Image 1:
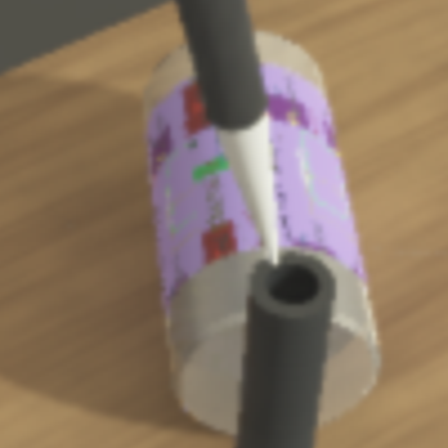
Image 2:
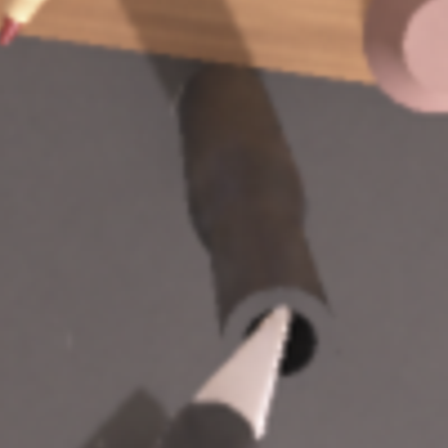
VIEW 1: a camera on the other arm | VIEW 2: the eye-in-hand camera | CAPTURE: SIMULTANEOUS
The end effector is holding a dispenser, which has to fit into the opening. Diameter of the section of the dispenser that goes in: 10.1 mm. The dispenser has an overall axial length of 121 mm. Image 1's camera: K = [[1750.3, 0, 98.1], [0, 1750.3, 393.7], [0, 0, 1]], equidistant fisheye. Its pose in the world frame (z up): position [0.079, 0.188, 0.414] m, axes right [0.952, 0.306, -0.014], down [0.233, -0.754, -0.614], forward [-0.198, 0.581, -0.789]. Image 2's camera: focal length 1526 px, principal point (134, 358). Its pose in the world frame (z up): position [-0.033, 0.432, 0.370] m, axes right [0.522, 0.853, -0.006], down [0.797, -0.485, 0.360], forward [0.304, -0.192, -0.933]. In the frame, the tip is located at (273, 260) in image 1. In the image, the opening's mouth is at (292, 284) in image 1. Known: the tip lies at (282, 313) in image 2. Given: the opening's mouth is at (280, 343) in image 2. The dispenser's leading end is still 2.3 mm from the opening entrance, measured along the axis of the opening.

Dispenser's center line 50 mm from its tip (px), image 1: (235, 101)
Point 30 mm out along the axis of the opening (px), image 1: (304, 173)
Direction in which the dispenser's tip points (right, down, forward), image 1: [0.21, 0.47, 0.86]
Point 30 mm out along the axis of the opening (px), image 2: (300, 426)
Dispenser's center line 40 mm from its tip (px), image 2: (226, 417)
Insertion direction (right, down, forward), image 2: [0.01, -0.36, 0.93]
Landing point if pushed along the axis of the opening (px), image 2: (281, 307)
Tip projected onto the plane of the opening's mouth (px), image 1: (272, 268)
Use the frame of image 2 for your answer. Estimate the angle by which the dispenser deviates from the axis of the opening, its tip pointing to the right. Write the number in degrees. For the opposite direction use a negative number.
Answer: 14
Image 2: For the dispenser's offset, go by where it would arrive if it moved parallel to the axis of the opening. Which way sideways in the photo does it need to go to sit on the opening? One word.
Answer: left
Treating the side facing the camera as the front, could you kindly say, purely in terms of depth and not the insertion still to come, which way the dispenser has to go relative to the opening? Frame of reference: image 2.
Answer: Toward the back
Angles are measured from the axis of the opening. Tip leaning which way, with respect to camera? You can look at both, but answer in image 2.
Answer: Away from the camera.
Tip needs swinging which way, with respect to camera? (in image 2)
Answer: Toward the camera.
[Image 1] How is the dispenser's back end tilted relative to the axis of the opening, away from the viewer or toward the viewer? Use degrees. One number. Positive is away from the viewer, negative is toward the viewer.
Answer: -10
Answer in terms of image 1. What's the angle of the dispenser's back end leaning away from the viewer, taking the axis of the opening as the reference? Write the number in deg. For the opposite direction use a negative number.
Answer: -10
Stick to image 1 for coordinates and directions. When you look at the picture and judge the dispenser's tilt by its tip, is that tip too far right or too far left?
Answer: The tip is too far right.
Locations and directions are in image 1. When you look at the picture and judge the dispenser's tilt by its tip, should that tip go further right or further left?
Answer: The tip should go further left.
